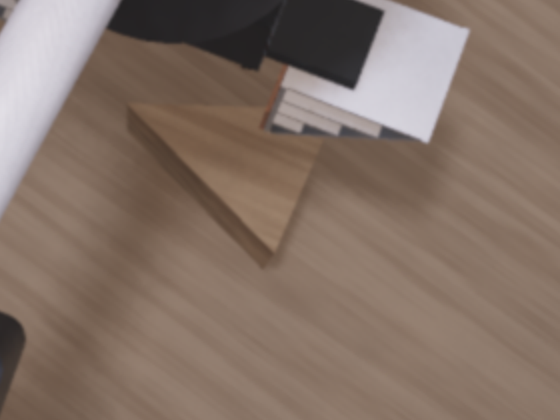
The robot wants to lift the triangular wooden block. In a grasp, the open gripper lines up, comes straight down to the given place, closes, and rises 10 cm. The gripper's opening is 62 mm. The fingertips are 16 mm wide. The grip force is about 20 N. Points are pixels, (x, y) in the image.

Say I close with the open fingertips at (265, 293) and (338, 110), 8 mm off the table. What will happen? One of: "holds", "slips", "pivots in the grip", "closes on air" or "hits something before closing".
holds
